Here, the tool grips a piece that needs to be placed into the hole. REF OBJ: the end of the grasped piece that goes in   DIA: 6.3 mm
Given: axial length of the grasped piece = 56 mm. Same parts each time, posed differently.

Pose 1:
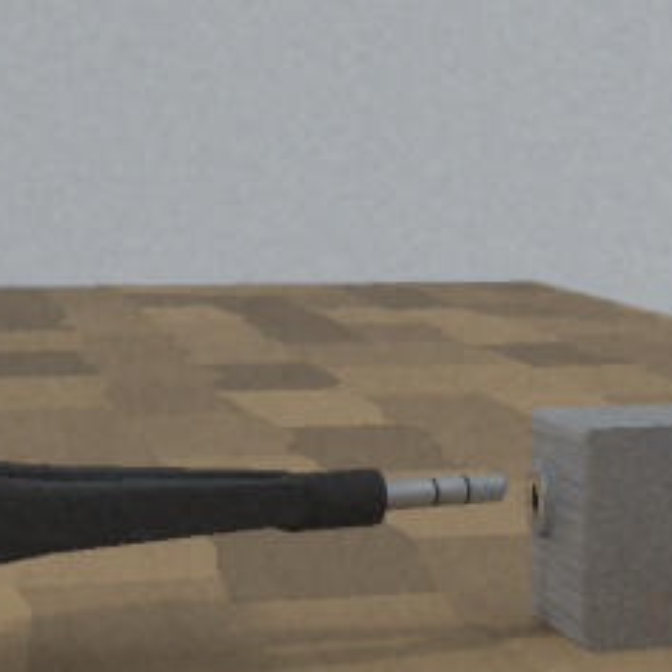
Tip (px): [501, 487]

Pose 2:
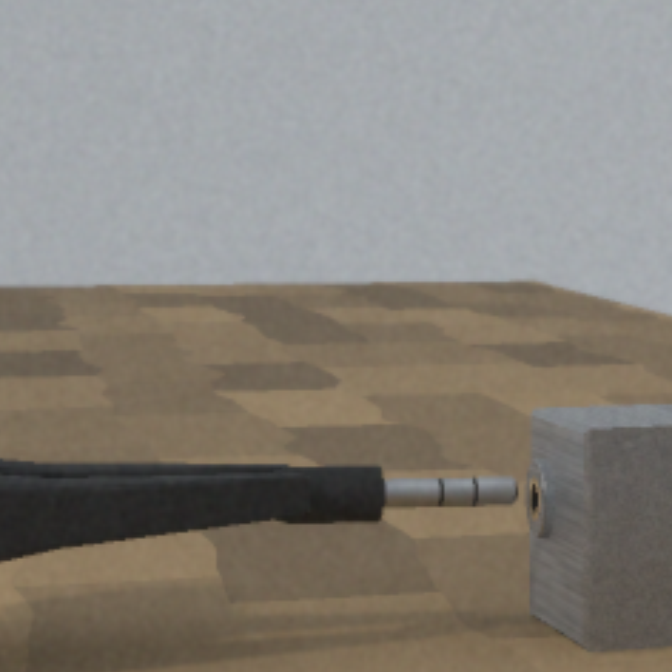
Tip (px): [515, 491]

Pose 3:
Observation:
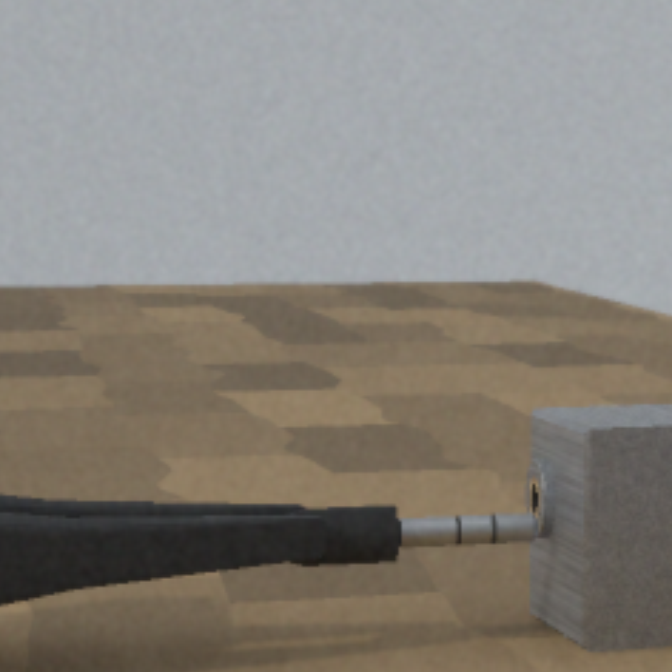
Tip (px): [536, 527]
